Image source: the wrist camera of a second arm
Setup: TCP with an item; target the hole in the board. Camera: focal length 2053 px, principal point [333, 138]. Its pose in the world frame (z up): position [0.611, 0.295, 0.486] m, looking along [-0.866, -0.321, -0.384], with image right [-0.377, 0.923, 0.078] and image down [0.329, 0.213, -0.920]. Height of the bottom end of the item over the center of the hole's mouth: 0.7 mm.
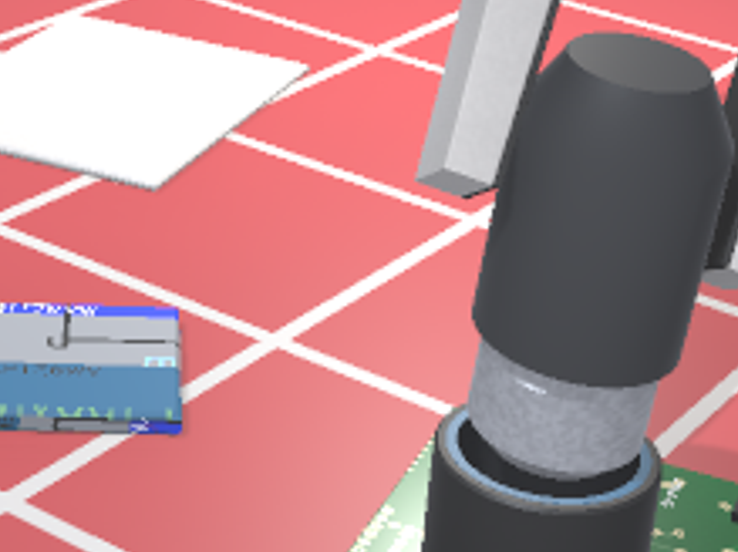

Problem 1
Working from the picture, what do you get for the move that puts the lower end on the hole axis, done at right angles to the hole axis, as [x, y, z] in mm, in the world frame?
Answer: [-0.1, -0.1, 0.0]
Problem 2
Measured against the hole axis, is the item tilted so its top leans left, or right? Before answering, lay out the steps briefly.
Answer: Lower end at [549, 442]
30 mm back along its center line: [608, 192]
If it were straight, that would be at [585, 184]
The difference has a component of 24.4 px right
At about 10.11 px/mm, that's 24.4 / 10.11 = 2.4 mm
Its top leans asin(2.4 / 30) = 5° that way, so its lower end points left
=> Right
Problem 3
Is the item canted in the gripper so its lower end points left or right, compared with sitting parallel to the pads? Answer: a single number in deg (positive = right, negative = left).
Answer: 11
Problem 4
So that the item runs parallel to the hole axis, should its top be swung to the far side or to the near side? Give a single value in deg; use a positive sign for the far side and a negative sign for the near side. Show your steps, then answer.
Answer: If it were straight, the item would be seen about 60° from end-on
It's seen about 58° from end-on
Its top leans 60 - 58 = 2° to the near side, so its lower end points to the far side
=> 2
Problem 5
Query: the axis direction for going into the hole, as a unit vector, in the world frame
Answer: [0.00, 0.00, -1.00]
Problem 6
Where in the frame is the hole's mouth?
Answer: [548, 447]
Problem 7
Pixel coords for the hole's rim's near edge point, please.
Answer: [541, 496]
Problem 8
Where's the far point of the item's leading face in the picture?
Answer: [554, 410]
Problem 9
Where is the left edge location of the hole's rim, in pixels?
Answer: [457, 433]
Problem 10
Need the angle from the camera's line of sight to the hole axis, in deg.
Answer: 60
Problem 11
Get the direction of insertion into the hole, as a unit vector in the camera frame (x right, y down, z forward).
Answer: [-0.08, 0.92, 0.38]
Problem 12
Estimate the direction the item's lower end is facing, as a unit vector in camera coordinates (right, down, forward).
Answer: [-0.15, 0.89, 0.42]
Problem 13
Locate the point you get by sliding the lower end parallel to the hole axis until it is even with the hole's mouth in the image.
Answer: [548, 448]
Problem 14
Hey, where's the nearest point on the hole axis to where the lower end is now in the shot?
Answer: [549, 442]
